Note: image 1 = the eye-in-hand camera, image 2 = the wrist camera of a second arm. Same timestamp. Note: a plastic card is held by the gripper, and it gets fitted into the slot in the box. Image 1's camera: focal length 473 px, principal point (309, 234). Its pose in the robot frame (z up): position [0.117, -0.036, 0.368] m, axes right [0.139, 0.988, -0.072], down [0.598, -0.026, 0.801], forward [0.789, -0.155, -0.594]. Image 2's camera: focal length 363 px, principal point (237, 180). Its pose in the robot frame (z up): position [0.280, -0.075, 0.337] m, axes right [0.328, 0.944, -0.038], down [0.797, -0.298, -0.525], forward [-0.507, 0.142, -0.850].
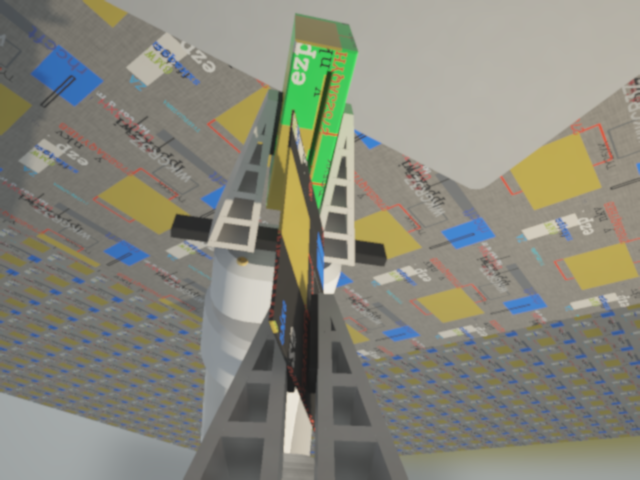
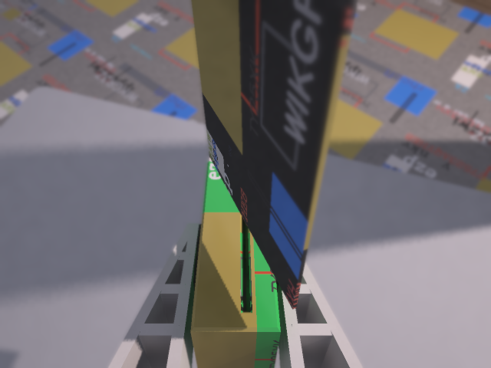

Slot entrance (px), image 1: (313, 144)
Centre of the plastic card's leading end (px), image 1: (309, 176)
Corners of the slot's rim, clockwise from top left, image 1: (326, 72), (332, 73), (302, 204), (297, 203)
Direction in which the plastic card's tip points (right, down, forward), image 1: [0.02, -0.67, 0.75]
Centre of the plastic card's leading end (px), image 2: (244, 218)
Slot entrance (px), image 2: (244, 226)
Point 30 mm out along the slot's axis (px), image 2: (246, 145)
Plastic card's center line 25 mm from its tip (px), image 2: (243, 148)
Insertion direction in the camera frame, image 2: [0.00, 0.75, 0.67]
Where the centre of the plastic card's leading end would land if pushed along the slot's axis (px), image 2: (244, 245)
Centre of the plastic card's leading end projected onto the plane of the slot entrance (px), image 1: (308, 161)
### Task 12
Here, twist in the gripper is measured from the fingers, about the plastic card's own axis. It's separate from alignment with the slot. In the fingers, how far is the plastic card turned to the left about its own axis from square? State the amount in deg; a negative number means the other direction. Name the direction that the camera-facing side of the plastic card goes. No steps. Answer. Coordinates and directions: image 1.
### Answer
13.0
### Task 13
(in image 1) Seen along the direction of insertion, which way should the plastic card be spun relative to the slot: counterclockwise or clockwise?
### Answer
It should be spun clockwise.
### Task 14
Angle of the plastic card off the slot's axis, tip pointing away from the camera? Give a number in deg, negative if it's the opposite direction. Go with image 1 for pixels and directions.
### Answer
-3.9
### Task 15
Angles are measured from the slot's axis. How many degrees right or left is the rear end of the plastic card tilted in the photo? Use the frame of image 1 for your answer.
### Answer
2.7° left.
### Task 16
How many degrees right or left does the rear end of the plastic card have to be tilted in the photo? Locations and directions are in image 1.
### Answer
2.7° right.
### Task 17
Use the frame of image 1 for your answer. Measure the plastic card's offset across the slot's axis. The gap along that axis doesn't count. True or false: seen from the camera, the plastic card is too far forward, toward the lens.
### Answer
False
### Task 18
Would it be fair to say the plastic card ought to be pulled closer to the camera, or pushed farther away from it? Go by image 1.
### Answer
pulled
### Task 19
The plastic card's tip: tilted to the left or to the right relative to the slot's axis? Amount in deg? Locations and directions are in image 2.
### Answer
1.6 degrees right
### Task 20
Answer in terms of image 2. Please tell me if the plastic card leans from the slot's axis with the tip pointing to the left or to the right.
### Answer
Right
